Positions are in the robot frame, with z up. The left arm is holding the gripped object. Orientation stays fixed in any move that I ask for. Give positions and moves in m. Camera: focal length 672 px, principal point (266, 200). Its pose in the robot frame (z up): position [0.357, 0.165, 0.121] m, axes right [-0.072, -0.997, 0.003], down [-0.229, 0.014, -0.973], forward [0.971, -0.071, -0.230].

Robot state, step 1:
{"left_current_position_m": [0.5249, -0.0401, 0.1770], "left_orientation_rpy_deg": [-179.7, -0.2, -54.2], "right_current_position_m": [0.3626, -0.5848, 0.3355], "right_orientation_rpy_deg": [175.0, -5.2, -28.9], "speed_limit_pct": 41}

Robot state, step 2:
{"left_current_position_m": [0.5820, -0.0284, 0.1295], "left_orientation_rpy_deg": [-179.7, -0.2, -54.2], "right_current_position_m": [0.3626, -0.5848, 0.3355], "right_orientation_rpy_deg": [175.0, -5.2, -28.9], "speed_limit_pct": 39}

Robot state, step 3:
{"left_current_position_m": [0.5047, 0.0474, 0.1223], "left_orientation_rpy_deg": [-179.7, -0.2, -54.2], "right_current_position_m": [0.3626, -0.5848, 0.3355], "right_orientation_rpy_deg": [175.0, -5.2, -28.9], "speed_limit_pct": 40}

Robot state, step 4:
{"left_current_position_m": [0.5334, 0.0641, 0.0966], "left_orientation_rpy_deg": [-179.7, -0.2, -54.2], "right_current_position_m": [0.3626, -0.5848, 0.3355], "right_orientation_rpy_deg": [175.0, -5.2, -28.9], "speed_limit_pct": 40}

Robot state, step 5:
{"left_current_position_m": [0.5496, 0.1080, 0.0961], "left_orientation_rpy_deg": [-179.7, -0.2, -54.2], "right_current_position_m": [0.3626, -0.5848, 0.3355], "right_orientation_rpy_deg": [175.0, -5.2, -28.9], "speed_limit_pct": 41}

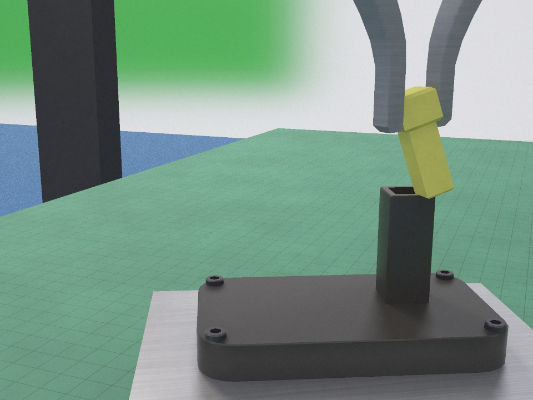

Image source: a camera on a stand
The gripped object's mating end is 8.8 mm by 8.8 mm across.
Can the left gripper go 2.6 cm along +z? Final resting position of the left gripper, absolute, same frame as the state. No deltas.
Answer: [0.5496, 0.1080, 0.1221]
